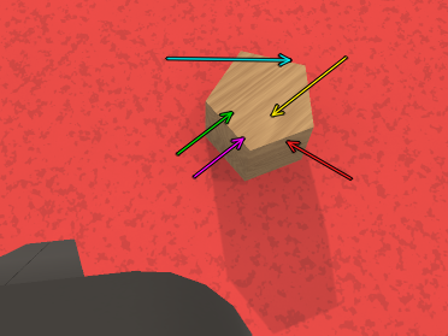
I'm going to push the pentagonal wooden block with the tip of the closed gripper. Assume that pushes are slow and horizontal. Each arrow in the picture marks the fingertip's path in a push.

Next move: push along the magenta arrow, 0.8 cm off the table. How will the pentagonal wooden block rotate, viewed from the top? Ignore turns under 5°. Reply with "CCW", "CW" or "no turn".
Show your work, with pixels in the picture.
The push goes from (194, 176) to (242, 138).
In the picture, it goes mostly right.
The center of mass is at (259, 116). Projected to the push's height, it's at (257, 127).
The push's line passes through the center of mass.
Pushing right, through the center of mass, slides it with almost no turn.
Answer: no turn
